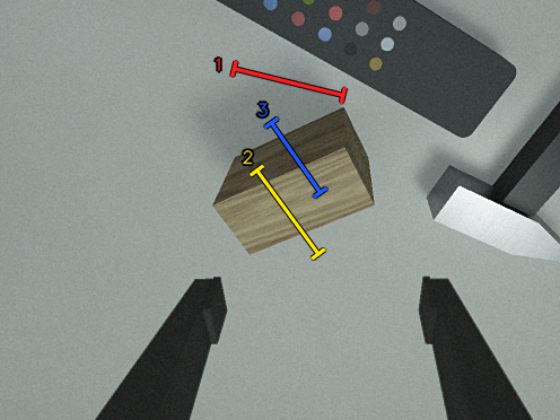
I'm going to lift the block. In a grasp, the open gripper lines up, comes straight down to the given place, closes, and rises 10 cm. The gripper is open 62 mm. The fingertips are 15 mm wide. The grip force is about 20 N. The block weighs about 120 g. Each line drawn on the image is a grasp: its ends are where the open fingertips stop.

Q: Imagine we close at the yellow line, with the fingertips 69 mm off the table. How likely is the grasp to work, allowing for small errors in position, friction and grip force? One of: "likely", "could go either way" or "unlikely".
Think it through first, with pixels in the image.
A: Open fingertips: (256, 170) and (318, 253)
Way in: clear.
Between the pads: nothing. They close 8 mm short of it.
Answer: unlikely
